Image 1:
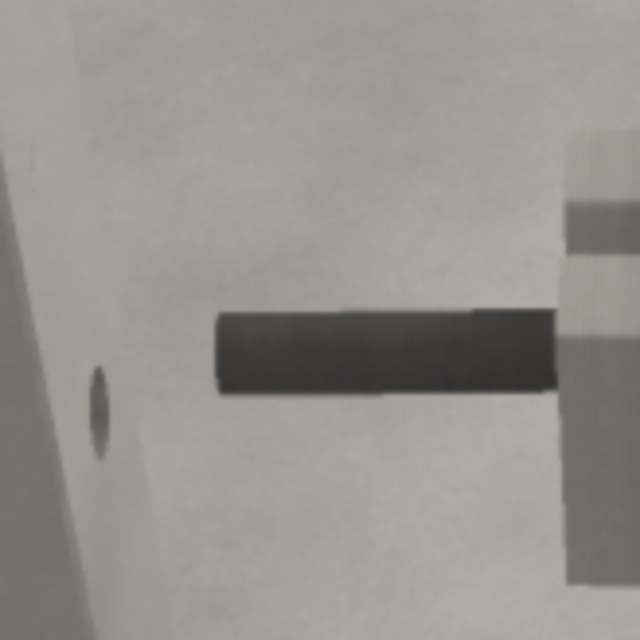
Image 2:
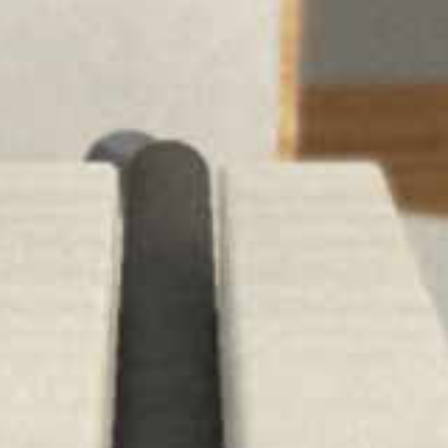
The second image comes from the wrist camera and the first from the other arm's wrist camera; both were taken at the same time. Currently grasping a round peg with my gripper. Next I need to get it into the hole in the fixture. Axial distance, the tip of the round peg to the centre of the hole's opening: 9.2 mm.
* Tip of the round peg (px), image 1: (220, 355)
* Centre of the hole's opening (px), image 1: (99, 414)
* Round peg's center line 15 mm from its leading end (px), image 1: (420, 352)
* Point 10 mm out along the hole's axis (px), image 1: (231, 412)
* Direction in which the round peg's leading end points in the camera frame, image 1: [-1.00, 0.00, 0.10]
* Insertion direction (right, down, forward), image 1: [-1.00, 0.00, 0.10]
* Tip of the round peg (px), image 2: (167, 179)
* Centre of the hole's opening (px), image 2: (128, 173)
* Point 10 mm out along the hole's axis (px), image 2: (125, 222)
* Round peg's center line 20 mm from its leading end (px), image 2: (167, 293)
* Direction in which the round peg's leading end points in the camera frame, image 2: [0.00, -0.18, 0.98]
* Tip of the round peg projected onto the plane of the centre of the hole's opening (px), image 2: (167, 137)
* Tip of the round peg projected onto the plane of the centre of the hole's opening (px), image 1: (99, 356)

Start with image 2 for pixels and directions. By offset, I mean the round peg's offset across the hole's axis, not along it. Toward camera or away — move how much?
3.1 mm away from the camera.

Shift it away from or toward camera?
Away

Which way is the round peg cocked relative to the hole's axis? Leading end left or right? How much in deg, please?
0 degrees
